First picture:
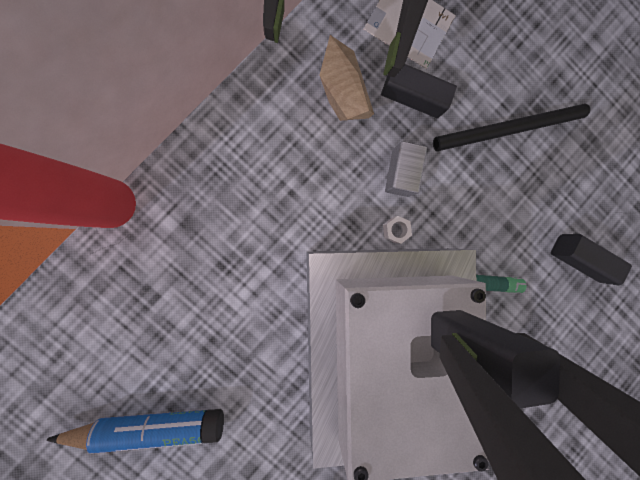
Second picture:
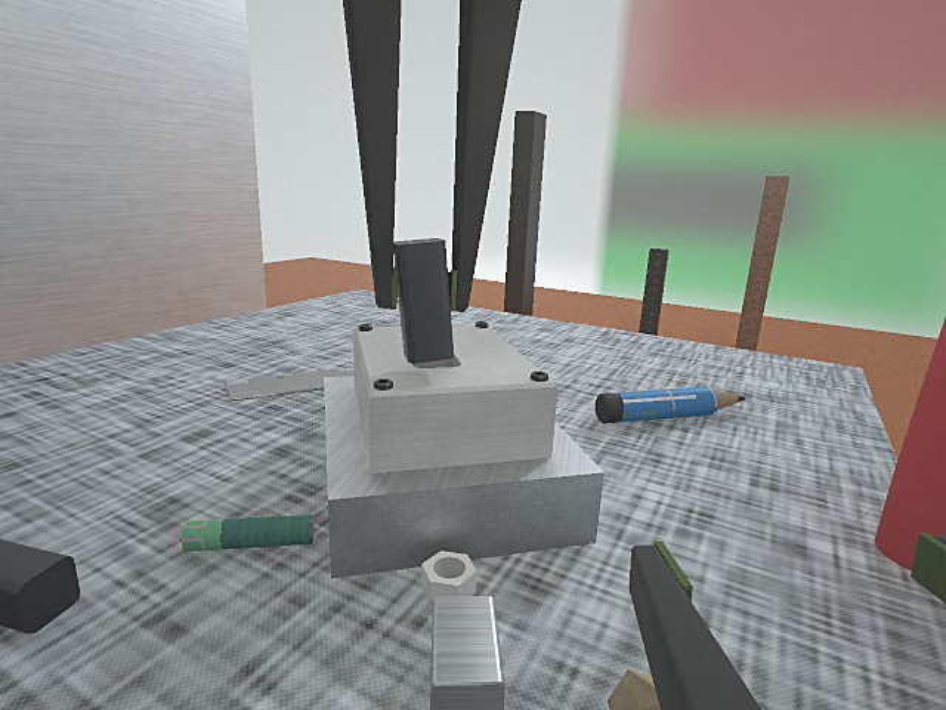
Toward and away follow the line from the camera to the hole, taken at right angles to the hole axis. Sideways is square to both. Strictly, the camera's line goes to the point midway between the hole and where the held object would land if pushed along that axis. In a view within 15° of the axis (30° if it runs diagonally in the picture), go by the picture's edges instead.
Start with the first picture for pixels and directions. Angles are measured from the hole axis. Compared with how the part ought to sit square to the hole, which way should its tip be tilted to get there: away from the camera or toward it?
Away from the camera
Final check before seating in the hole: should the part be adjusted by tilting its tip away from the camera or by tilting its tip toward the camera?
It should be adjusted by tilting its tip 5.9° away from the camera.
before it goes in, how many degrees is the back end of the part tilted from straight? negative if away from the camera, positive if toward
-5.9°
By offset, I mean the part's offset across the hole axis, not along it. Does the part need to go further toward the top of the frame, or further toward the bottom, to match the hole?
Further toward the bottom
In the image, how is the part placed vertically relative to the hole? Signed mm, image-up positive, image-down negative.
+15 mm
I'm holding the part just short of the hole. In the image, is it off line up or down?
up
